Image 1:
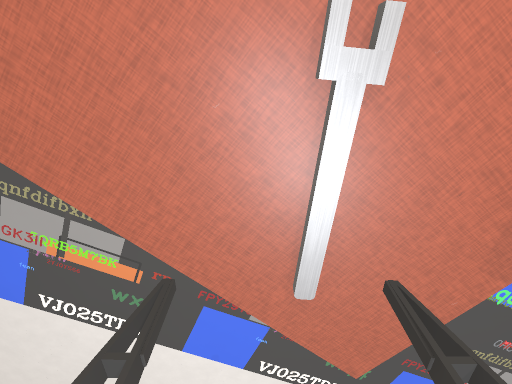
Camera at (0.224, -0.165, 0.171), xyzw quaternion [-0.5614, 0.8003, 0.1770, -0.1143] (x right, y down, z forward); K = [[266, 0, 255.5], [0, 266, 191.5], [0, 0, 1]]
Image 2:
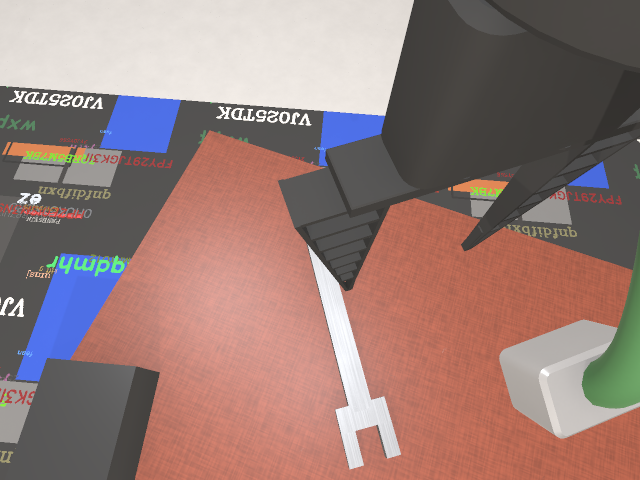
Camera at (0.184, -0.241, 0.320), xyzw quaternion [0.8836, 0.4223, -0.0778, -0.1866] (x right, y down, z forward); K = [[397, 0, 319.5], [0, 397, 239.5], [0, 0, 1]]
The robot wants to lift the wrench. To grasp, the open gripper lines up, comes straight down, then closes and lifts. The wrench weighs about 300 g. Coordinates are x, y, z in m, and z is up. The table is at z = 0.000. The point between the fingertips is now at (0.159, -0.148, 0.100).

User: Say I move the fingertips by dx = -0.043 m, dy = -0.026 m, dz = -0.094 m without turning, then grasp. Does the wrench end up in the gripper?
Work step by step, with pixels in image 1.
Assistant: Open fingertips: (273, 223) and (375, 223)
Their height above the table: 0.006 m
Way in: clear.
The fingers overlap it by 0.004 m from their tips.
Width at the pads: 0.016 m
Once gripped, the pads press on it head-on.
Weight: about 300 g
Center of mass: (330, 168), 0.041 m horizontally from the middle of where it's gripped
The pads can hold that.
Answer: Yes.
